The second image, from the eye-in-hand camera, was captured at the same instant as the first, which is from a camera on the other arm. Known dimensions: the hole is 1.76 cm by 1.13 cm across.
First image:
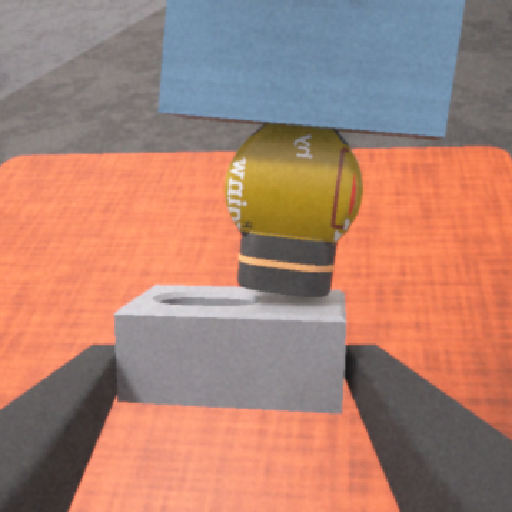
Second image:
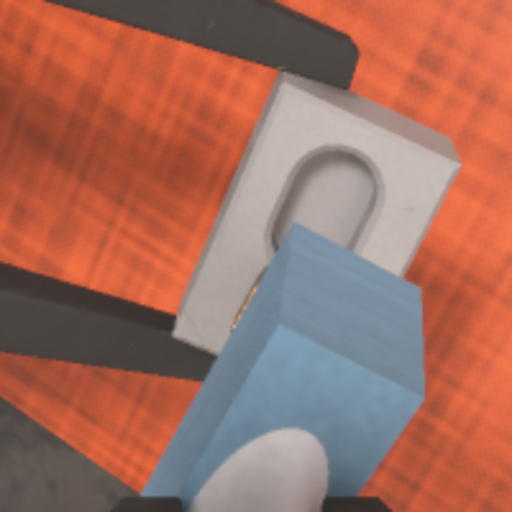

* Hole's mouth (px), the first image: x=207, y=298
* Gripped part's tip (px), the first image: x=283, y=289
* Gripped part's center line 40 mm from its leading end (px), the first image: x=311, y=39
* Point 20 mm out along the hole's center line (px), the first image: x=206, y=182
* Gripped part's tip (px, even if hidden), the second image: x=280, y=310
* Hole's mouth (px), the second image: x=324, y=217
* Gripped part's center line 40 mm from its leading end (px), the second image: x=256, y=468
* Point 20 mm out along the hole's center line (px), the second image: x=326, y=267
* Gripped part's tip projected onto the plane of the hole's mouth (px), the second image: x=280, y=304
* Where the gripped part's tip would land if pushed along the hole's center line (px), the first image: x=282, y=300

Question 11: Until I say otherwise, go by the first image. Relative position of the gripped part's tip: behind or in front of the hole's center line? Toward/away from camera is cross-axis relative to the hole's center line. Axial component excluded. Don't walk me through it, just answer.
In front

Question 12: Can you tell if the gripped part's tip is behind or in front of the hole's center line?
In front

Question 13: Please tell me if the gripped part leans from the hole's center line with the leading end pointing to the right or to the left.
Left

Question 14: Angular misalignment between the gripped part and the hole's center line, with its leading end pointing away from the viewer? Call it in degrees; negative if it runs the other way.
1

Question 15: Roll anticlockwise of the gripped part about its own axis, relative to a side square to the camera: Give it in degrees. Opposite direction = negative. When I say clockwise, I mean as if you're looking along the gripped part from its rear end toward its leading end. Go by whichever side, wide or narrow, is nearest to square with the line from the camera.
-7

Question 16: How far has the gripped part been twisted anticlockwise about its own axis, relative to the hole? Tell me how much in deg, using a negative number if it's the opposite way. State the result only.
-4

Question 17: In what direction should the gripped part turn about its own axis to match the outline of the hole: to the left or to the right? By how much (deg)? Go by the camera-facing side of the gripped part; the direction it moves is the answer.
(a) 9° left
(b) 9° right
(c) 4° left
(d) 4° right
d
